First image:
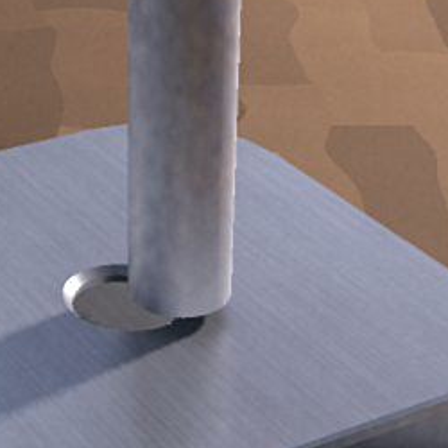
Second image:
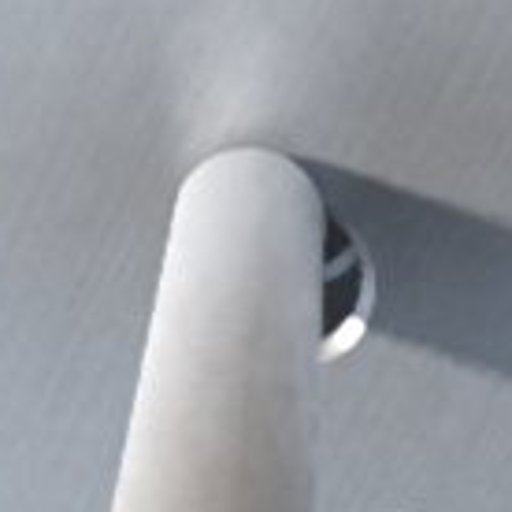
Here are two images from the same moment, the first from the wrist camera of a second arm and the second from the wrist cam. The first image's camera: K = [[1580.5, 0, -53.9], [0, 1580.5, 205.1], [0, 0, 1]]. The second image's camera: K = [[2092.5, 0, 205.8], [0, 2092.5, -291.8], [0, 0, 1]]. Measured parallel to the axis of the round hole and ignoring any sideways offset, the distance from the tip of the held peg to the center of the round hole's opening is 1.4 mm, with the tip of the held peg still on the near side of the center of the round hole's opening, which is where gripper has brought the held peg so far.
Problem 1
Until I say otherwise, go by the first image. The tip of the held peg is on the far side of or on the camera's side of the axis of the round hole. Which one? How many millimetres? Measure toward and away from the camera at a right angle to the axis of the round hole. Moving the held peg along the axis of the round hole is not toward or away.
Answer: Camera's side, 0.2 mm
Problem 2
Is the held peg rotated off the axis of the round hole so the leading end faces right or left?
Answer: Right
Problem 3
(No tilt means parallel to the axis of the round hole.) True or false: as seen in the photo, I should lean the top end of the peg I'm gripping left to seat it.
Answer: False
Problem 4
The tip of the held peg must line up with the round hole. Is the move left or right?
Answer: Left
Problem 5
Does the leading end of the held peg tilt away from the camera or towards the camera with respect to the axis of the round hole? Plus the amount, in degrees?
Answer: Towards, 1 degree
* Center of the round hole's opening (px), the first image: [125, 296]
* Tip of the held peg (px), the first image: [179, 290]
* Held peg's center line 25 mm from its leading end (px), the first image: [183, 64]
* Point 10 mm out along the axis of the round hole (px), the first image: [131, 212]
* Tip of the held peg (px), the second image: [249, 219]
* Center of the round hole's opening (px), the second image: [284, 281]
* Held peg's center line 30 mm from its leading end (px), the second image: [223, 435]
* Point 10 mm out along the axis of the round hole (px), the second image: [277, 337]
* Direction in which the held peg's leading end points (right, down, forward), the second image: [0.07, -0.16, 0.99]
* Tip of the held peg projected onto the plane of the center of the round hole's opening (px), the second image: [250, 213]
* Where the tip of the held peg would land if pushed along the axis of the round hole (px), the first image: [178, 302]
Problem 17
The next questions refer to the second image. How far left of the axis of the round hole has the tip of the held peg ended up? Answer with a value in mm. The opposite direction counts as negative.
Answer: 3.0
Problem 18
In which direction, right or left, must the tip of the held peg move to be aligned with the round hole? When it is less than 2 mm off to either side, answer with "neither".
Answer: Right
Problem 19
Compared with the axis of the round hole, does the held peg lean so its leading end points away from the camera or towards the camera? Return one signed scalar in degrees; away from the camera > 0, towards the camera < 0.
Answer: -4
